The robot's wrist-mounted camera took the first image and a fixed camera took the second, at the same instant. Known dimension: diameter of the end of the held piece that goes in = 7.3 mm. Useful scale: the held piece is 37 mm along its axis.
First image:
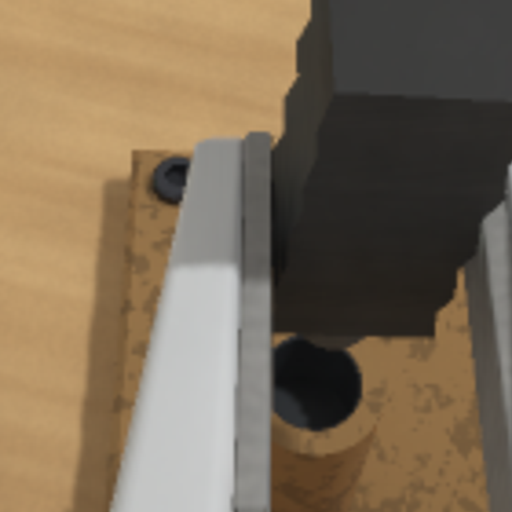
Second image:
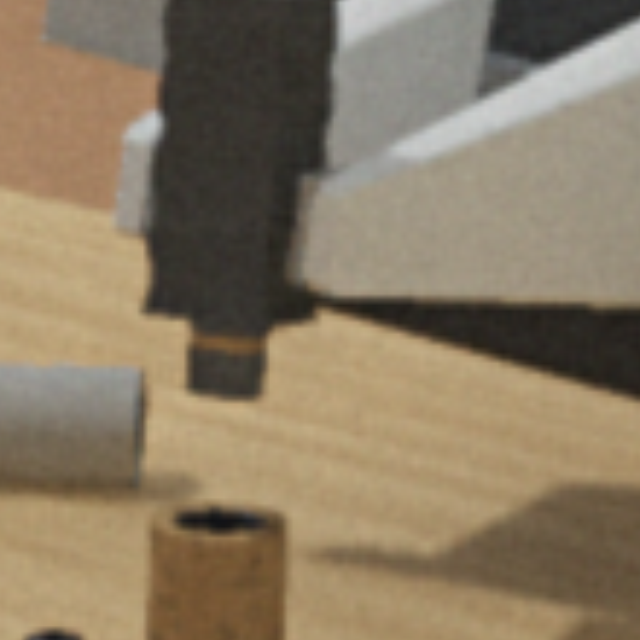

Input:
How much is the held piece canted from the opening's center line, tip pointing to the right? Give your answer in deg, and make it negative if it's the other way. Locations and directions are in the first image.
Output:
-2
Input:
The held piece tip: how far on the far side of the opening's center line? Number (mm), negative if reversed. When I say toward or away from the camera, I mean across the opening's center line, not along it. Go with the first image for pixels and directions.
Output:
-0.1
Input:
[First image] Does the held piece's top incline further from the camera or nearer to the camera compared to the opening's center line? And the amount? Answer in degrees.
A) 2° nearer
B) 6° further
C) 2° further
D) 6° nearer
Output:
D
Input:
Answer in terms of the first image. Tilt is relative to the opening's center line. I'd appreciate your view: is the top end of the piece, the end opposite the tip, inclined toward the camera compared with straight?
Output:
Yes
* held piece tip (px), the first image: [331, 306]
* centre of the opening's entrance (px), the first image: [312, 381]
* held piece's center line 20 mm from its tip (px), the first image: [375, 177]
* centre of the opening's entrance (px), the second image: [219, 520]
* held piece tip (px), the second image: [224, 394]
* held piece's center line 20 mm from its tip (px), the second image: [240, 179]
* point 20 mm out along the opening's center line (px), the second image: [227, 311]
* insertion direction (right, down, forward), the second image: [-0.08, 0.97, 0.22]
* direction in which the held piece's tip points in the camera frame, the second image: [-0.10, 0.99, 0.11]
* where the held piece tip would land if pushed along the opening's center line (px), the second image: [219, 520]
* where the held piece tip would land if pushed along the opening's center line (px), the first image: [312, 382]
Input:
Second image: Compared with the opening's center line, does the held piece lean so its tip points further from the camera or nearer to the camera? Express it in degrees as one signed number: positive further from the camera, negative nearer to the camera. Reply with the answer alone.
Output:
-6
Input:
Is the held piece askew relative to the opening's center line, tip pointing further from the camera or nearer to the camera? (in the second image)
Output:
nearer
